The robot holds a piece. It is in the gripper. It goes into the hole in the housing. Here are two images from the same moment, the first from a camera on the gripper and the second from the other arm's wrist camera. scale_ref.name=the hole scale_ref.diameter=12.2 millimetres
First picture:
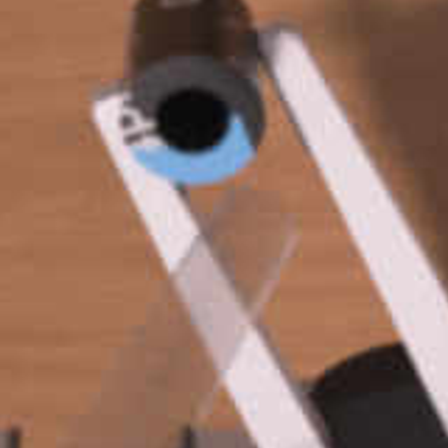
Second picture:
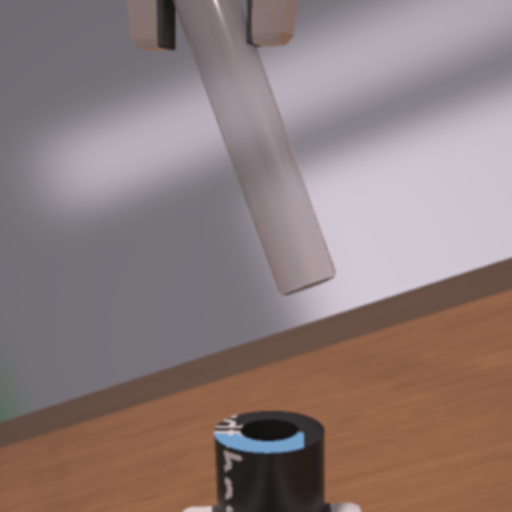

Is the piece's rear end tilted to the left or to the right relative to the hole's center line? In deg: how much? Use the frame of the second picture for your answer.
left, 19°

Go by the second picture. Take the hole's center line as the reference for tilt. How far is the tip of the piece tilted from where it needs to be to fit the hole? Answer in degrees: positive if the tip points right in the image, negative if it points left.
+19°

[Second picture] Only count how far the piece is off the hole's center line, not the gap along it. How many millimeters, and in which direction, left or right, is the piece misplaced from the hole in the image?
8.3 mm, right

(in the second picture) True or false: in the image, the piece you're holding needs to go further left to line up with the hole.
True

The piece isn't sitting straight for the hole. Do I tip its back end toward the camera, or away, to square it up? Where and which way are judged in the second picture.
Toward

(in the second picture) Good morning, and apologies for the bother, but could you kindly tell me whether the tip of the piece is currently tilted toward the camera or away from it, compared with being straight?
Toward

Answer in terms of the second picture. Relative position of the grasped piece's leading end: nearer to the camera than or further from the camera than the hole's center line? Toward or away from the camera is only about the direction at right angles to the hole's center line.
nearer

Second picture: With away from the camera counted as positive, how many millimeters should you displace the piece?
2.1 mm
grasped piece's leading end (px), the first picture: [257, 219]
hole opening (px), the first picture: [192, 121]
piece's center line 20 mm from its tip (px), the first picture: [209, 302]
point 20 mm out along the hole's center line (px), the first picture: [193, 187]
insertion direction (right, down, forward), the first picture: [0.09, -0.44, 0.89]
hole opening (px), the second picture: [269, 429]
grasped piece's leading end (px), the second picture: [308, 286]
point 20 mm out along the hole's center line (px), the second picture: [267, 335]
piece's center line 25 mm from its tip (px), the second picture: [264, 161]
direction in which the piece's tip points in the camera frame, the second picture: [0.35, 0.93, 0.10]
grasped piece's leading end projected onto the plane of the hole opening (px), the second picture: [310, 433]
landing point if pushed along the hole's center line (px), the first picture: [247, 115]
